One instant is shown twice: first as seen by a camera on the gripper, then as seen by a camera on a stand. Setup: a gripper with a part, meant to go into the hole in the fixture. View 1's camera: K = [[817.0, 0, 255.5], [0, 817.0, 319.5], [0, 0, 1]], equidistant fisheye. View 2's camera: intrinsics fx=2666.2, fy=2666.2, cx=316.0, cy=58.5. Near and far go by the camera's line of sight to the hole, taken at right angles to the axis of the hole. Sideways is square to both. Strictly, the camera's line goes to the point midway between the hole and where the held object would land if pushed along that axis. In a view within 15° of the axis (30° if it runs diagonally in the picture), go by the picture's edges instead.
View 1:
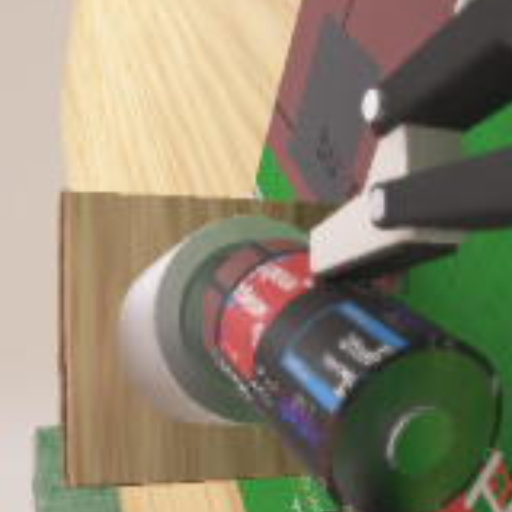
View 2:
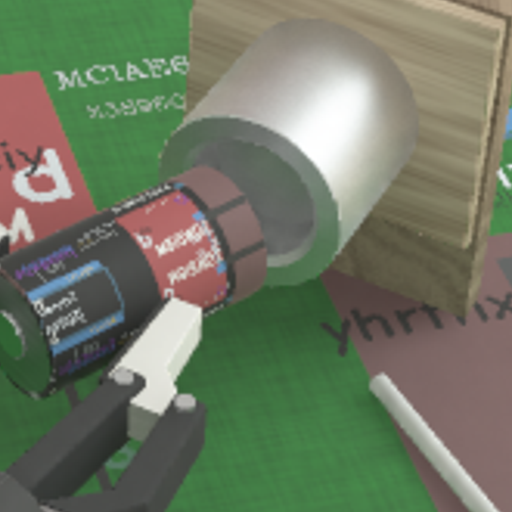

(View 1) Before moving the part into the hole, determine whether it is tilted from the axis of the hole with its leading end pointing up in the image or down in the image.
up
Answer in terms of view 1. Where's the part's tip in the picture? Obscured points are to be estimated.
[273, 311]
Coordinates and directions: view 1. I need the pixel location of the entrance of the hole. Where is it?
[257, 319]
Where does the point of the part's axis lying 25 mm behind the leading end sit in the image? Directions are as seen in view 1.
[321, 353]
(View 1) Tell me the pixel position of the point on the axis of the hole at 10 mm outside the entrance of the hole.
[272, 314]
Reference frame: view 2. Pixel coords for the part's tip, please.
[225, 229]
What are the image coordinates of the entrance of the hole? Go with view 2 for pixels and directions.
[247, 202]
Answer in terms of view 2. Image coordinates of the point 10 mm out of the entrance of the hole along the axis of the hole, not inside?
[229, 225]
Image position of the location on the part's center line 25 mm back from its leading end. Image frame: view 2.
[140, 270]
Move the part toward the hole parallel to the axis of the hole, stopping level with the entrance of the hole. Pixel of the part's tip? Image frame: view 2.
[249, 200]
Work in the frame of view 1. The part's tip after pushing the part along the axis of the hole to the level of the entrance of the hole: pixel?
[253, 317]
